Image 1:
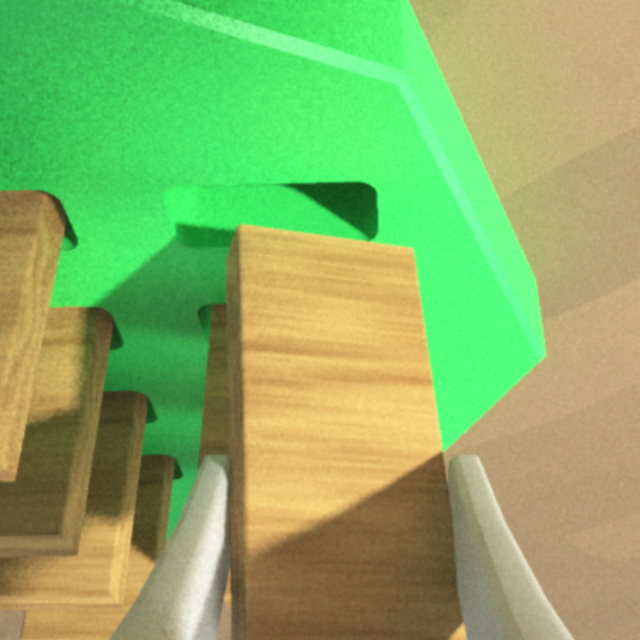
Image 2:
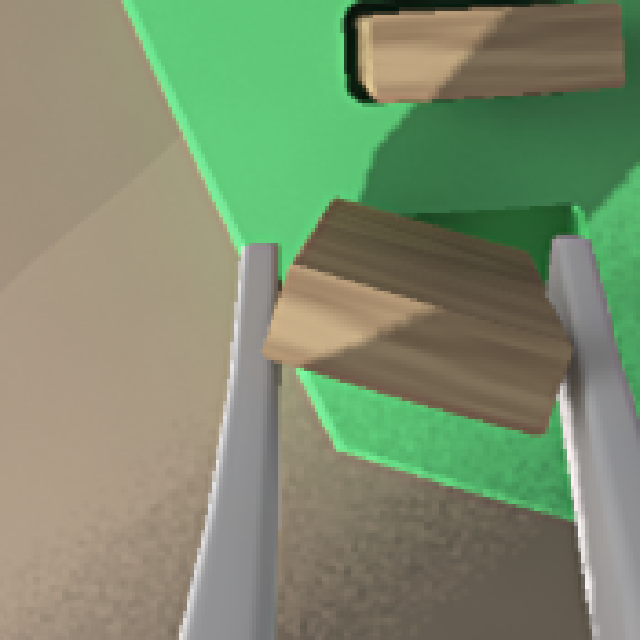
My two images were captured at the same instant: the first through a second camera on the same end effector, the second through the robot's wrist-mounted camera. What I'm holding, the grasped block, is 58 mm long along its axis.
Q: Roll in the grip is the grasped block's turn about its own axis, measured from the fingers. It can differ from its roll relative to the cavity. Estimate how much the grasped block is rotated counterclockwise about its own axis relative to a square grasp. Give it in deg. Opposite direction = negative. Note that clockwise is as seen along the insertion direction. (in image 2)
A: -17

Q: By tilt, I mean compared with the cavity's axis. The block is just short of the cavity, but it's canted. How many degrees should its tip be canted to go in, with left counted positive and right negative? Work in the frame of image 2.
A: +4°

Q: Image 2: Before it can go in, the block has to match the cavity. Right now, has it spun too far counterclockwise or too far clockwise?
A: clockwise

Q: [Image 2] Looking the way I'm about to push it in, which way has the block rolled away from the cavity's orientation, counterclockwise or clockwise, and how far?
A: Clockwise, 19°.

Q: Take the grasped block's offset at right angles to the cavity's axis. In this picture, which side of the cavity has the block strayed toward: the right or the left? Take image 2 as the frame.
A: It has strayed toward the left.

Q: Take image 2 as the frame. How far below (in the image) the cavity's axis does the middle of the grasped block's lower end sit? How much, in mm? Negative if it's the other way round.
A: -1.6

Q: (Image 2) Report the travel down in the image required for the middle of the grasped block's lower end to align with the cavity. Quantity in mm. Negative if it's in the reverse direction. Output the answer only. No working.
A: 1.6
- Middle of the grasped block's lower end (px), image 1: (320, 256)
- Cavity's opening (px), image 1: (272, 216)
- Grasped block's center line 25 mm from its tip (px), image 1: (331, 404)
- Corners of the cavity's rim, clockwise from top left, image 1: (158, 186), (377, 180), (378, 243), (177, 248)
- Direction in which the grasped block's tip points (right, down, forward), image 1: [-0.07, -0.86, 0.50]
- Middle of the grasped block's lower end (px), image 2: (422, 259)
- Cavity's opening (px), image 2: (472, 262)
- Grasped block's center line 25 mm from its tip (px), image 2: (420, 292)
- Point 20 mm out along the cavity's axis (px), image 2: (489, 288)
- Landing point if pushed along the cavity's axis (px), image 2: (418, 252)
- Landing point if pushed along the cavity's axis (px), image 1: (320, 223)

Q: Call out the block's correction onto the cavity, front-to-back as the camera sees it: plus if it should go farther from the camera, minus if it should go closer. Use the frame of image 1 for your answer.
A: -1.2 mm

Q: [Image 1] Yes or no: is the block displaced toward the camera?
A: No
